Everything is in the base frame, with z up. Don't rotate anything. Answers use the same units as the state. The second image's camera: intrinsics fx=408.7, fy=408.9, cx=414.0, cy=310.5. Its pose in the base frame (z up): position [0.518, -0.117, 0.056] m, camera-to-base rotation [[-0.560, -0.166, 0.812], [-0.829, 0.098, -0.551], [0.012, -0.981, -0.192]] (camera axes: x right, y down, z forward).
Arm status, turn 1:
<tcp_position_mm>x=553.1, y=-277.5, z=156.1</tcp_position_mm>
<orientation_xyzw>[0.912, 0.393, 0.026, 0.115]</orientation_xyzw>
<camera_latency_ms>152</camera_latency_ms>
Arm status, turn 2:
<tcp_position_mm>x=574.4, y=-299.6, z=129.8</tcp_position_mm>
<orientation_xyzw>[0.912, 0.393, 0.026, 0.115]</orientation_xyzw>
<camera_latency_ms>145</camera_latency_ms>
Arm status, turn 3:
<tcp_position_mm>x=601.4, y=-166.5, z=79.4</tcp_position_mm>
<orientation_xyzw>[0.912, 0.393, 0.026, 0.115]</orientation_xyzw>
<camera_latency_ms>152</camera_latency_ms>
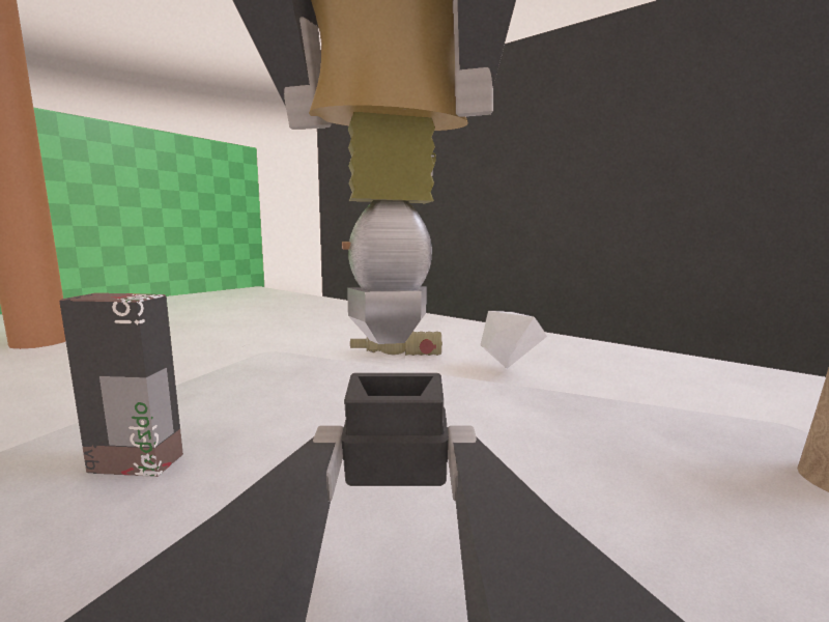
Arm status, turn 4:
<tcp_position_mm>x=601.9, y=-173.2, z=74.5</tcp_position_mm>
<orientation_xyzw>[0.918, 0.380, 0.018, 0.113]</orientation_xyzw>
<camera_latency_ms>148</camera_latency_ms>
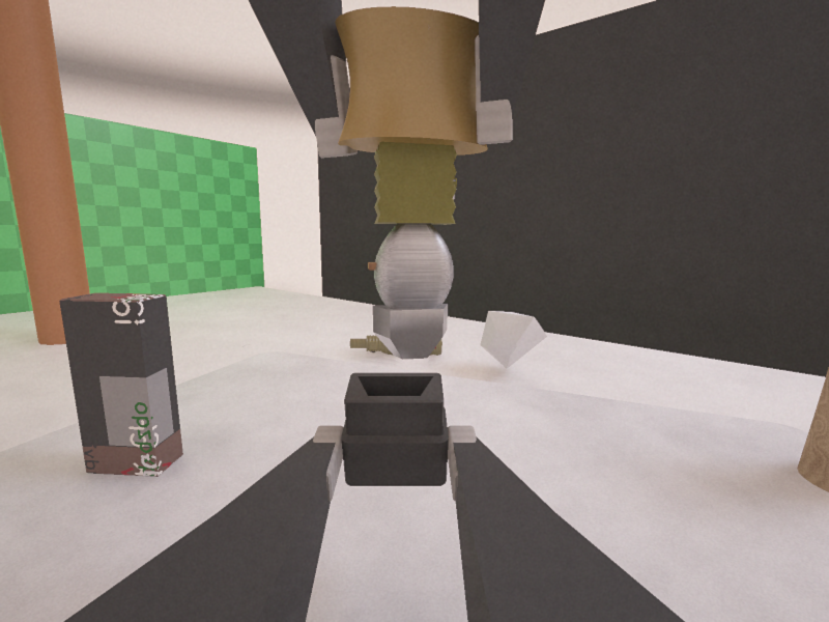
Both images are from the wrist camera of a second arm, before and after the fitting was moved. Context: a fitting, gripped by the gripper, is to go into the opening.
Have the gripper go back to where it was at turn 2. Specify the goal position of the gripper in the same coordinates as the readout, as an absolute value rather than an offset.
x=574.4, y=-299.6, z=129.8
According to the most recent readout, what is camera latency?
148 ms
